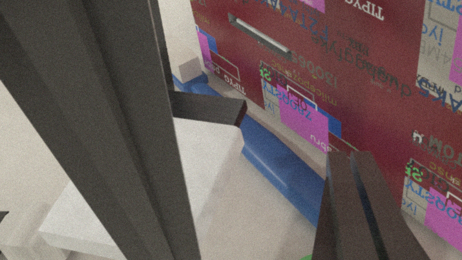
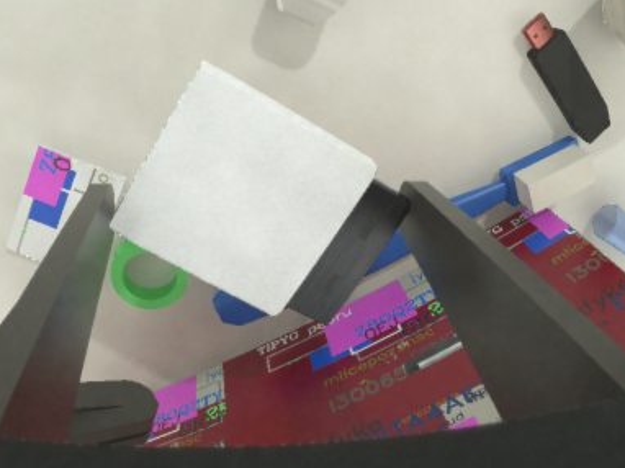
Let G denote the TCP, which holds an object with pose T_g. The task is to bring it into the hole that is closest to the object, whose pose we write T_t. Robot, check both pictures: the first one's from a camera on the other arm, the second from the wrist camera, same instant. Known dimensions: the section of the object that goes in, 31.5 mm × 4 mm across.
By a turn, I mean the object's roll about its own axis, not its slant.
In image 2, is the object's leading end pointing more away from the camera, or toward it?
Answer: away
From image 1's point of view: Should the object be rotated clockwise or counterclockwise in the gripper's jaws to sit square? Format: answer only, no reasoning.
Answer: counterclockwise
